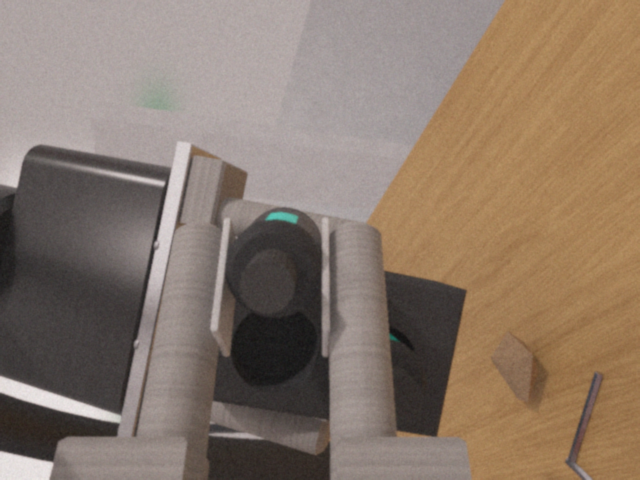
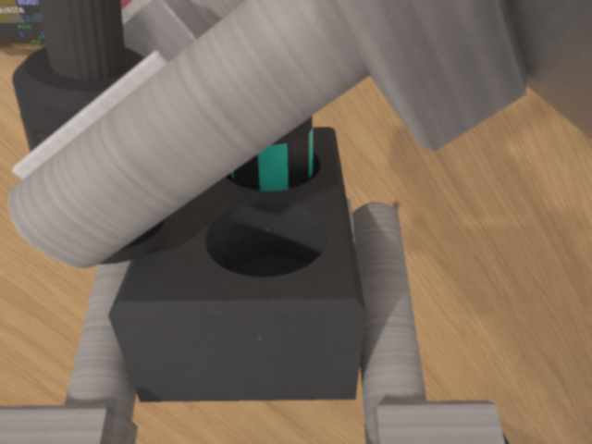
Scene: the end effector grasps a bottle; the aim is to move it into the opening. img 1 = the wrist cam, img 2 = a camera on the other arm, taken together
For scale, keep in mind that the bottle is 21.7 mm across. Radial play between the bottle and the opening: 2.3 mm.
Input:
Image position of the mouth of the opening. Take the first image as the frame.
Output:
[275, 349]

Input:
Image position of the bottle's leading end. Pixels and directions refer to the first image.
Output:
[284, 243]

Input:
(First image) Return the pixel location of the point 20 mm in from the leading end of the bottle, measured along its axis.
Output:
[278, 258]

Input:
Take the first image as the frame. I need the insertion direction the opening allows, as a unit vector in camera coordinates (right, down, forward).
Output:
[-0.11, -0.02, 0.99]

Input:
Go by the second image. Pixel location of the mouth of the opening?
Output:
[266, 235]

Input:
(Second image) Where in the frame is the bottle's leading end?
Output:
[112, 232]

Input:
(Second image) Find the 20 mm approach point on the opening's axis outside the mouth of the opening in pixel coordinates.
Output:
[261, 152]

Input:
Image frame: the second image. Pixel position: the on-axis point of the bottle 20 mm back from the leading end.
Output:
[100, 149]

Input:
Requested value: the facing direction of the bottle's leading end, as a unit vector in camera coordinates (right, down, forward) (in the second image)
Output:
[-0.16, 0.74, 0.65]

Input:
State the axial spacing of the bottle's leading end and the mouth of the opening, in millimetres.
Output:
4.3

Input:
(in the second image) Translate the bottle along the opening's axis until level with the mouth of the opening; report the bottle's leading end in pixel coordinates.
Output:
[117, 248]

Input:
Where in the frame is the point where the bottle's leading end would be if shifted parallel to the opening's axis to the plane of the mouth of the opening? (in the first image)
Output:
[284, 243]

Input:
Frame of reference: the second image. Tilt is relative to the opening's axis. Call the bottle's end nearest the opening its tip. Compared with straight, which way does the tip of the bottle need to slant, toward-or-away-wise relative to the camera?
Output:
Toward the camera

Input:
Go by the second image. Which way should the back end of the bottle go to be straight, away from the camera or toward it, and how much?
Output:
Away from the camera, 7 degrees.

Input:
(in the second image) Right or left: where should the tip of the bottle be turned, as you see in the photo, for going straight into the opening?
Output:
right

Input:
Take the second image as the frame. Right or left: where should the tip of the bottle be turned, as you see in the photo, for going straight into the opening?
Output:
right
